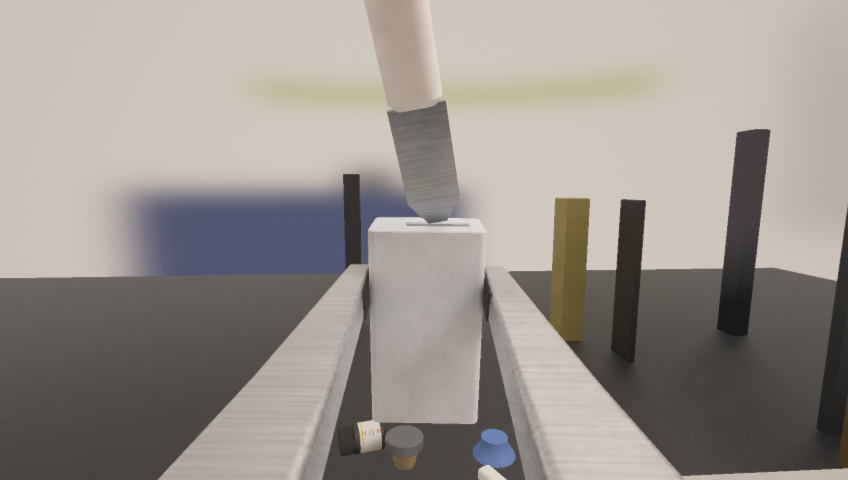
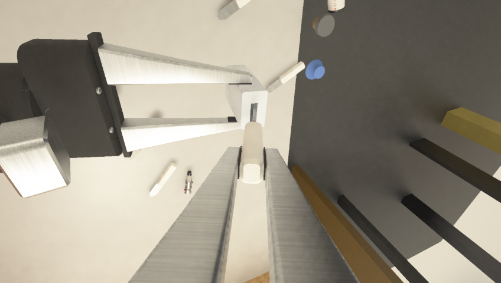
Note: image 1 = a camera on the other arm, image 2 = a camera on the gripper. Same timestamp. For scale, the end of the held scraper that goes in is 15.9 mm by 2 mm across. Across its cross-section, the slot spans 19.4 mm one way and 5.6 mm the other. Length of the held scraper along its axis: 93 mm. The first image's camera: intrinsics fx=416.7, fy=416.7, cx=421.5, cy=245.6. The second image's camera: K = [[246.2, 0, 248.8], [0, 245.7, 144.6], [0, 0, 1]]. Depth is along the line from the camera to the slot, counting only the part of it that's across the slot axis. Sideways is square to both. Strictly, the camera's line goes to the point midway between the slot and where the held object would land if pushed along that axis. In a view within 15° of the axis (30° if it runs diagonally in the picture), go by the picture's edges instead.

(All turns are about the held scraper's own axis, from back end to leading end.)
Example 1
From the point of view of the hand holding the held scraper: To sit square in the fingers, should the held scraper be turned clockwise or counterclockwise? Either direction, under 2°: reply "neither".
neither
